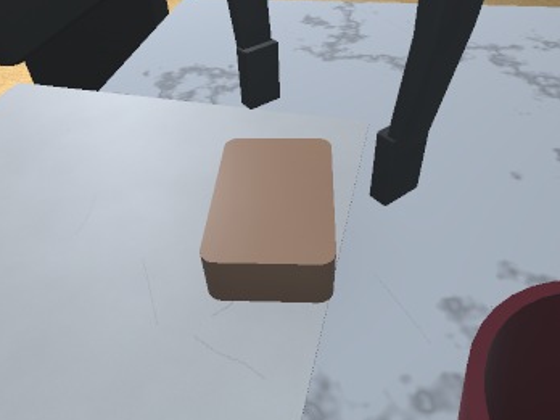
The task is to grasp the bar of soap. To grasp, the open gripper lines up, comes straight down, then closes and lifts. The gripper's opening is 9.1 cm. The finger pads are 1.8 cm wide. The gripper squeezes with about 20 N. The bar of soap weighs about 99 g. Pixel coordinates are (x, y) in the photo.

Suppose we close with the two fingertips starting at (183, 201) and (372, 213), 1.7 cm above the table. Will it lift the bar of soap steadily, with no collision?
Yes.
